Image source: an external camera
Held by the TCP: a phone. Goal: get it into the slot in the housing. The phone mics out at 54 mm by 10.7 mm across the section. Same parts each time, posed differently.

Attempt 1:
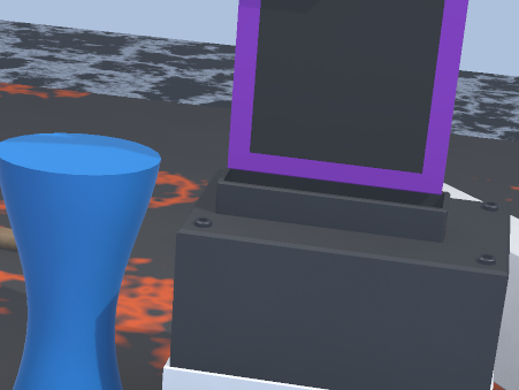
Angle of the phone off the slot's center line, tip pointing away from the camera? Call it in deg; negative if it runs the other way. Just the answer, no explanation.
0.0
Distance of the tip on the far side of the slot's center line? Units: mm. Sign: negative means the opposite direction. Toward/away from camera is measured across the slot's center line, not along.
0.0

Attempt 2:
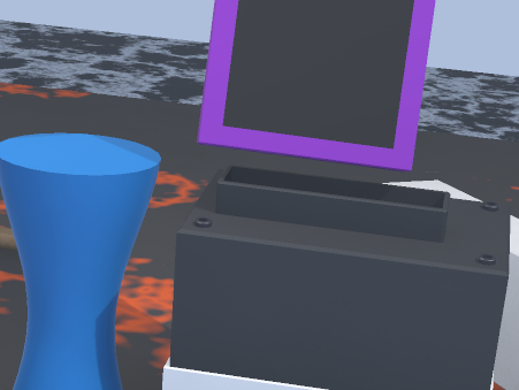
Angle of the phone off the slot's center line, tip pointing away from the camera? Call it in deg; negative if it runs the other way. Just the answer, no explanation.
-19.7
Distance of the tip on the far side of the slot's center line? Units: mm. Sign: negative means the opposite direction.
1.7

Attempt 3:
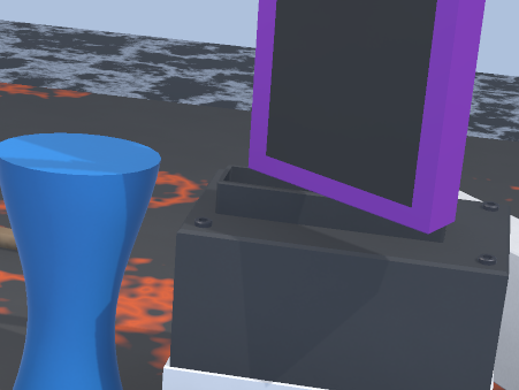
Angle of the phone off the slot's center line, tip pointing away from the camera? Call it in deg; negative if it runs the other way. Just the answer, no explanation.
2.7
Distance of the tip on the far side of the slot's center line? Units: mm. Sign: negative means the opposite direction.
-20.0

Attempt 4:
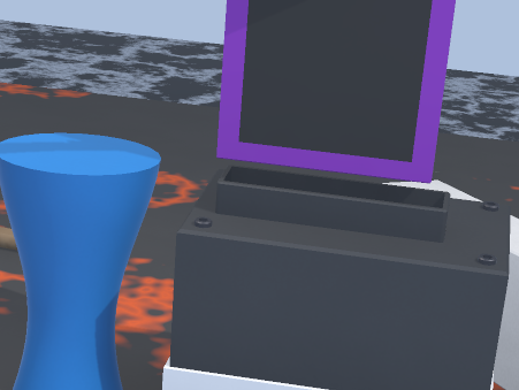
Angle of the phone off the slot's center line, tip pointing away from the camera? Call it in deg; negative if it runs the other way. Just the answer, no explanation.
0.0
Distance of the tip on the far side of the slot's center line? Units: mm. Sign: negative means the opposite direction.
0.4

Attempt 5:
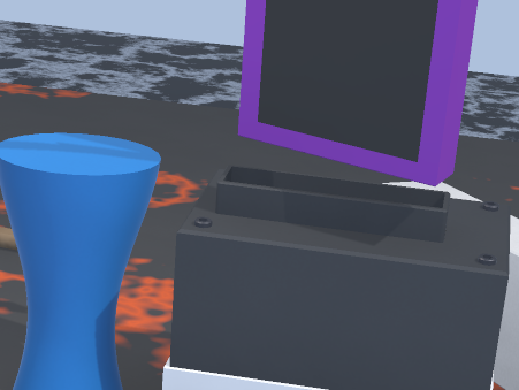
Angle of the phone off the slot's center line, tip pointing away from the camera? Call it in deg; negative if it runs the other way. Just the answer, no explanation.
2.9
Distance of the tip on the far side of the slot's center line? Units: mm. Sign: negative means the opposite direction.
-7.3

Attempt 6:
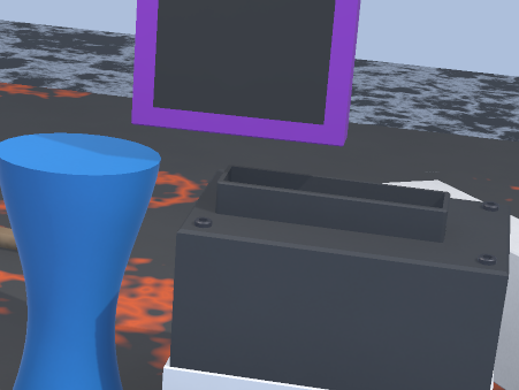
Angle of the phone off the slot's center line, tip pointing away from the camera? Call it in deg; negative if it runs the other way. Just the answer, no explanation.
-4.6
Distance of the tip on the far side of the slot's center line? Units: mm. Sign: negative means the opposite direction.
5.2

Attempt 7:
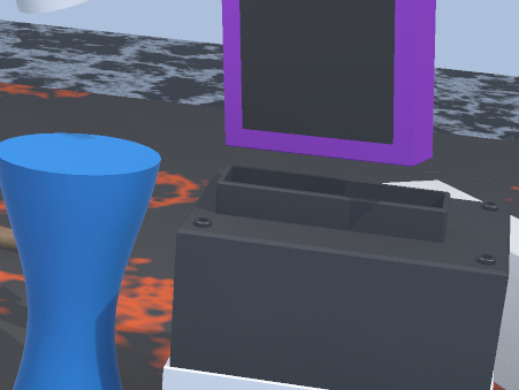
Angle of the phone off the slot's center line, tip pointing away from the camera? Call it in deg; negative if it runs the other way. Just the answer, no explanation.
-5.2
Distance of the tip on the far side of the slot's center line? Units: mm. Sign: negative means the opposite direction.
1.9

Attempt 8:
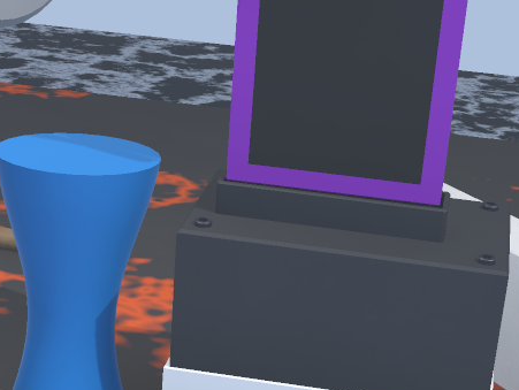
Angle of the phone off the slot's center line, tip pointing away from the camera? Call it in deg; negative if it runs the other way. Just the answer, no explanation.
-0.1
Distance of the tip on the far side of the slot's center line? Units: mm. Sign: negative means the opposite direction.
-0.6
